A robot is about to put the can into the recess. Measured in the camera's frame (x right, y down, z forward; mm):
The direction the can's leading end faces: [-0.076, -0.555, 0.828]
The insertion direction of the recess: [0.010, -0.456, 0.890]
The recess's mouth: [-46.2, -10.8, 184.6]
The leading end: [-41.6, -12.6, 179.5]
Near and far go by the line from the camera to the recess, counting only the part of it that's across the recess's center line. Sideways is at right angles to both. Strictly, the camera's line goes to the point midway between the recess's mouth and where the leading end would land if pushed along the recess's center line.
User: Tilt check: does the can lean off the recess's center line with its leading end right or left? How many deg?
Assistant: 8° left
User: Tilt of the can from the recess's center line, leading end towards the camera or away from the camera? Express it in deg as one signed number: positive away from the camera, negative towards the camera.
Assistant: -3
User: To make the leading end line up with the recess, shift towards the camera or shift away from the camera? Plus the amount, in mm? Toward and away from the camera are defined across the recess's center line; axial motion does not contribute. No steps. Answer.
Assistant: 5.7 mm away
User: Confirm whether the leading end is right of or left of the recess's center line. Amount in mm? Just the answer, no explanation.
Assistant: 1.8 mm right
